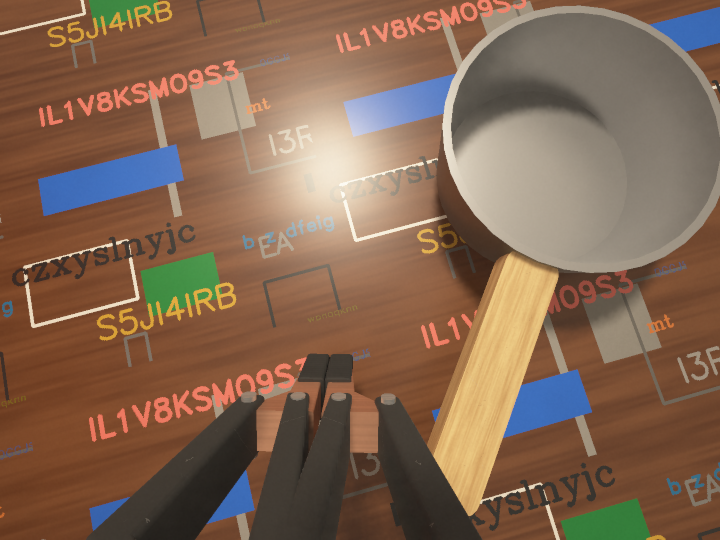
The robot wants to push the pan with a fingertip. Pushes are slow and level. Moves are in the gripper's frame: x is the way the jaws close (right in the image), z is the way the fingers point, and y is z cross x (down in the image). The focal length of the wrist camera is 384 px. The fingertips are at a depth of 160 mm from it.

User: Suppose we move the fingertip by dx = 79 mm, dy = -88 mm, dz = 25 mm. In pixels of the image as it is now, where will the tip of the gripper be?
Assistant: (510, 165)

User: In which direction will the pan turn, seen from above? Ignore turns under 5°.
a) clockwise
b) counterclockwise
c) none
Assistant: a
